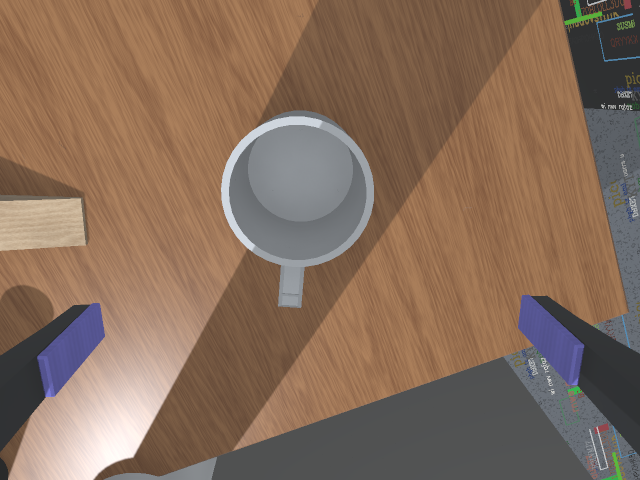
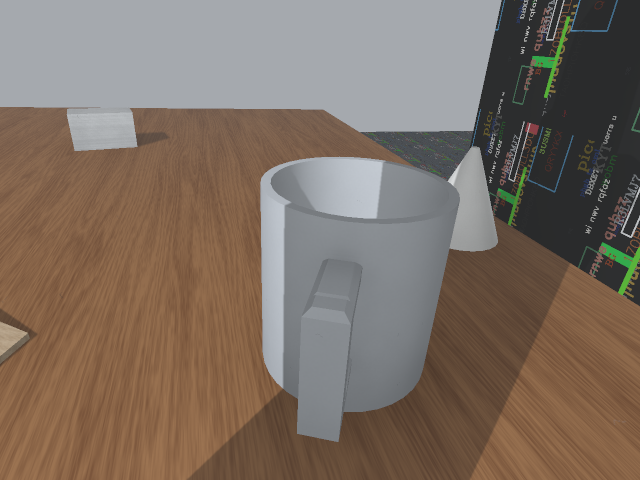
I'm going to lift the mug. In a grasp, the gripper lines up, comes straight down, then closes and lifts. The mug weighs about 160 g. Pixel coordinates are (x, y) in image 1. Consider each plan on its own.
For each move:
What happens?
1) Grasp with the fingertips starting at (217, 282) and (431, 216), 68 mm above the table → It slips out as the fingers close.
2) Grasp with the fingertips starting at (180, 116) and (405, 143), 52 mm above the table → It slips out as the fingers close.
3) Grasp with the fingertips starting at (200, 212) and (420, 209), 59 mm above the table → It's held firmly, and lifts cleanly.
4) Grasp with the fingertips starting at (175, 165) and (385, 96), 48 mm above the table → It slips out as the fingers close.
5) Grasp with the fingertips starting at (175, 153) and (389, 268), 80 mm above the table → The fingers miss it, and close on air.
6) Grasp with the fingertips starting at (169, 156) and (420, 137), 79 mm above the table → The fingers miss it, and close on air.
